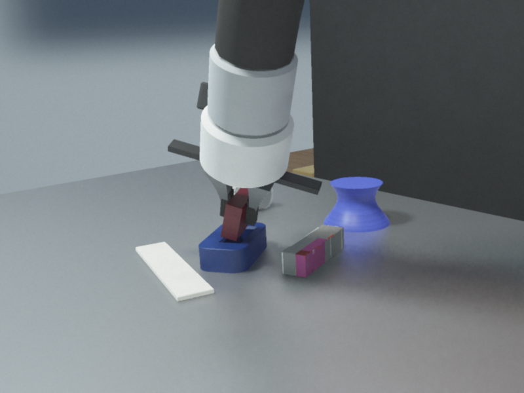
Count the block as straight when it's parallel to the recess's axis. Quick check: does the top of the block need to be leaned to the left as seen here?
Yes.
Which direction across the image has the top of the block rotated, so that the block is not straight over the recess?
Right
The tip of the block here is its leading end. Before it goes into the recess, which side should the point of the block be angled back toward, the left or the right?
It should be angled back toward the right.
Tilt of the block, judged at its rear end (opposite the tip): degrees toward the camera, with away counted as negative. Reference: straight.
12.8°
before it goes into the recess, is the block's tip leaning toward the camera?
no
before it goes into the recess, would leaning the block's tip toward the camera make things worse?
no
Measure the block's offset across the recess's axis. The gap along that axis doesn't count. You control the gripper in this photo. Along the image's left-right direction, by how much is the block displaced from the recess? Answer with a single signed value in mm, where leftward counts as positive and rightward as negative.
+1.6 mm
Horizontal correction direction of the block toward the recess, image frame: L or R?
R
